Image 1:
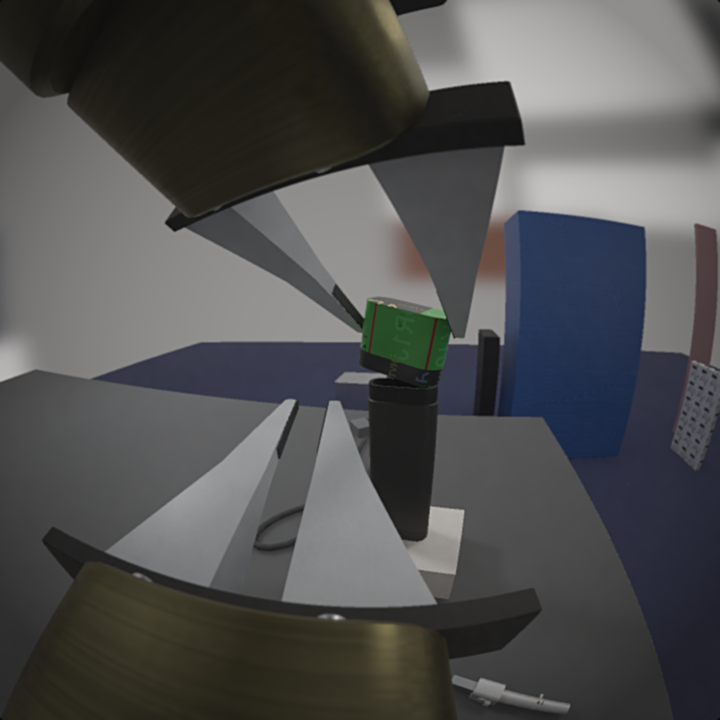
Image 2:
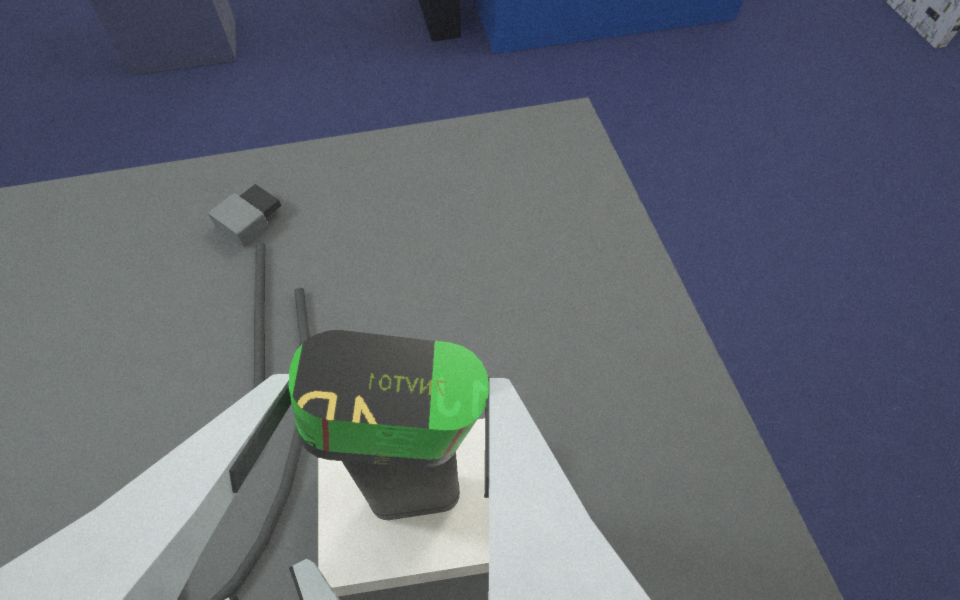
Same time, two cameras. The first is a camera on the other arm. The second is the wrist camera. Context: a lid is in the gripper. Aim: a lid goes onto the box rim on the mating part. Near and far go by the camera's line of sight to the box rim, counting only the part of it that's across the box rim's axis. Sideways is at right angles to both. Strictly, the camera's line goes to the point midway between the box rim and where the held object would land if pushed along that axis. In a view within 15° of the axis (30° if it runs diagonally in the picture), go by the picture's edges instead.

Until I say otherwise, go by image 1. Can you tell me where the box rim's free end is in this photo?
(402, 382)
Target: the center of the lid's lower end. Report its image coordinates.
(398, 370)
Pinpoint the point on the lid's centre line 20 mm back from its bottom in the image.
(405, 330)
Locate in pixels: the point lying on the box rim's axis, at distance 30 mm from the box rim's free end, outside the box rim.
(402, 325)
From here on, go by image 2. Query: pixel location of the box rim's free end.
(383, 401)
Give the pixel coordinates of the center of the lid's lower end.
(381, 425)
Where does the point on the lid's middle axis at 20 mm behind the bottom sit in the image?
(387, 398)
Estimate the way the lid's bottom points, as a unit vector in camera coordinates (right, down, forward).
[-0.21, 0.48, 0.85]
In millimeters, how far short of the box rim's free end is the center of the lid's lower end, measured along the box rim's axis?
10 mm
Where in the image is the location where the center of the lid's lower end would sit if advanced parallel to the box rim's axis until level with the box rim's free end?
(386, 437)
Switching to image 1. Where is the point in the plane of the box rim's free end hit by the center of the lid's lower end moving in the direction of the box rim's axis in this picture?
(398, 389)
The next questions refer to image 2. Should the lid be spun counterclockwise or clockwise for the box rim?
Counterclockwise
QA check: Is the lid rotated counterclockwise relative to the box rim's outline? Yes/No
No
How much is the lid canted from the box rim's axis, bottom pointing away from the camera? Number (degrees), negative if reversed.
7
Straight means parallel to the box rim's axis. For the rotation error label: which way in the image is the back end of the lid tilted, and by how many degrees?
Right, 10°
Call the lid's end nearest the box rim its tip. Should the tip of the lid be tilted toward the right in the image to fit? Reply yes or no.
yes
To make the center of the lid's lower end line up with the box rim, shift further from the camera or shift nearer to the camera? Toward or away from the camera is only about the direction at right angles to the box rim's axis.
Further
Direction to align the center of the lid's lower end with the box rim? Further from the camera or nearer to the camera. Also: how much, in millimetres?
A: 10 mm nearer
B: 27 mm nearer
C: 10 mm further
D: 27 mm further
C
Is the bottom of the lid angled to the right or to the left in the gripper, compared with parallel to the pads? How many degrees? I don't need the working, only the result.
12 deg left
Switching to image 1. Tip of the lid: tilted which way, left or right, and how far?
10° to the left
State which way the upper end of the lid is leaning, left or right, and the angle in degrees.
Right, 10 degrees
